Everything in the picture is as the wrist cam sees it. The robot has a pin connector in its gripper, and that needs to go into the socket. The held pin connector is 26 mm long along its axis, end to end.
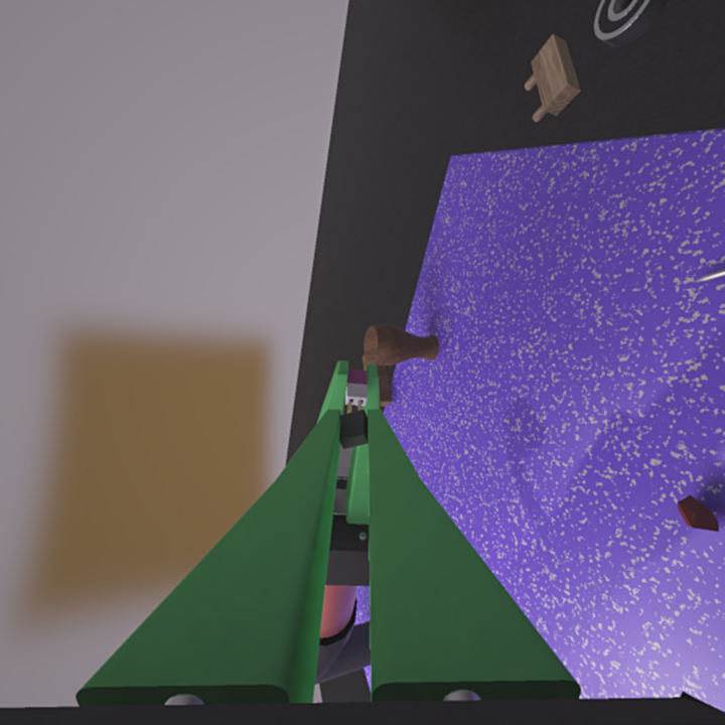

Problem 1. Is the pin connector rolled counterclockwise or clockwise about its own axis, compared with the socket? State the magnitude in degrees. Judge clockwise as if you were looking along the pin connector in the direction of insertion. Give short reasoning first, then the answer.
Across its leading end, its midline runs from (348, 404) to (361, 400)
Matched to the socket, that would run from (348, 401) to (361, 403)
So it's rolled about 26° counterclockwise
Answer: 26° counterclockwise
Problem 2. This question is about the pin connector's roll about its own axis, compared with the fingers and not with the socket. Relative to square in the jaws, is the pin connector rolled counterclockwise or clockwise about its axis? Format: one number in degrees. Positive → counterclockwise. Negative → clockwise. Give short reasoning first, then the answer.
Across its leading end, its midline runs from (348, 404) to (361, 400)
Square in the fingers, that would run from (348, 402) to (362, 402)
So it's rolled about 17° counterclockwise
Answer: 17
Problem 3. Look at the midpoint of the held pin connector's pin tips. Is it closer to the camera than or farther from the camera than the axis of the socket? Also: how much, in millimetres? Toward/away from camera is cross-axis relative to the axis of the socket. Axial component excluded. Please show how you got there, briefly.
Leading end at (355, 402), socket at (356, 401)
Gap along the axis ≈ 10.7 mm
Pushed straight in, it lands at (355, 389)
Its miss has a component of 11.8 px closer to the camera
Scale that way ≈ 1.57 px/mm
Offset = 11.8 / 1.57 = 7.5 mm
Answer: 7.5 mm closer
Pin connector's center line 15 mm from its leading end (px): (354, 423)
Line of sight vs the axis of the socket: 38°
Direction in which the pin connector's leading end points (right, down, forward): [-0.01, -0.52, 0.85]
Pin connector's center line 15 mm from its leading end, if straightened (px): (355, 423)
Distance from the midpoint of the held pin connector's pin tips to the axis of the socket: 7.6 mm
